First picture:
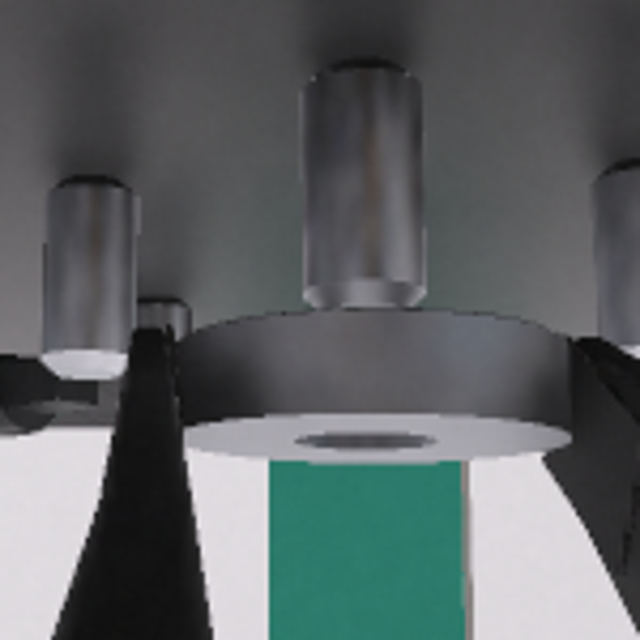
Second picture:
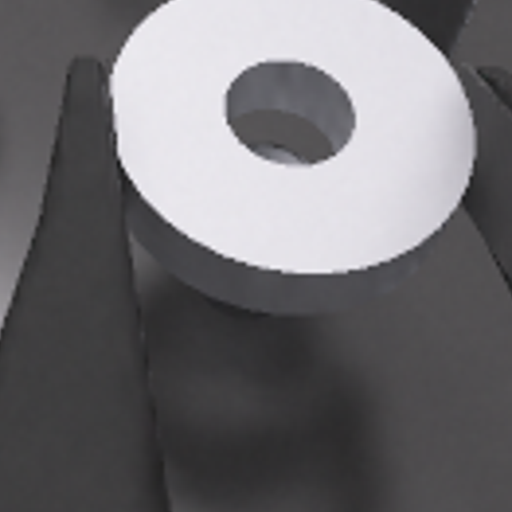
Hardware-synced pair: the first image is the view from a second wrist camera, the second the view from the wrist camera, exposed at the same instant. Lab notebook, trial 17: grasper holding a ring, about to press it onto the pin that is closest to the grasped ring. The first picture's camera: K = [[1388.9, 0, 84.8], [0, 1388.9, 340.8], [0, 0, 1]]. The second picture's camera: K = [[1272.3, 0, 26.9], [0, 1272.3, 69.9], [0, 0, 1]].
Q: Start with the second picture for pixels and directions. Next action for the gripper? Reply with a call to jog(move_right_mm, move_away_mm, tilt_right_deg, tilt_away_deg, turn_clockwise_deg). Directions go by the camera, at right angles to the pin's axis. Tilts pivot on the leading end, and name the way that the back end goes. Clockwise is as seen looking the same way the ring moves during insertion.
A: jog(0.0, 0.0, 0, 0, 0)
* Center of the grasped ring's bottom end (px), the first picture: (364, 348)
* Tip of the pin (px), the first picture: (364, 313)
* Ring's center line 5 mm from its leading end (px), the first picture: (365, 397)
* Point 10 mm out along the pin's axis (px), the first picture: (365, 410)
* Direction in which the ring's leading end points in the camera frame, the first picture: [0.03, -0.98, 0.19]
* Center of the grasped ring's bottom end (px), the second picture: (275, 159)
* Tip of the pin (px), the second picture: (270, 177)
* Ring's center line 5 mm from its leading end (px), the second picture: (282, 134)
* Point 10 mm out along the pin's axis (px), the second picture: (284, 127)
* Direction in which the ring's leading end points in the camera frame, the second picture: [0.00, 0.60, 0.80]
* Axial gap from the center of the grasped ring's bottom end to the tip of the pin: 0.4 cm
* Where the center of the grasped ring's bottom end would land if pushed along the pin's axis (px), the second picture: (270, 177)
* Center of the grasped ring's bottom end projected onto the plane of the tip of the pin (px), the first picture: (364, 313)

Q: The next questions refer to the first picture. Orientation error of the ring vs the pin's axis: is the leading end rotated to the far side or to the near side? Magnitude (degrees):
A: 0°
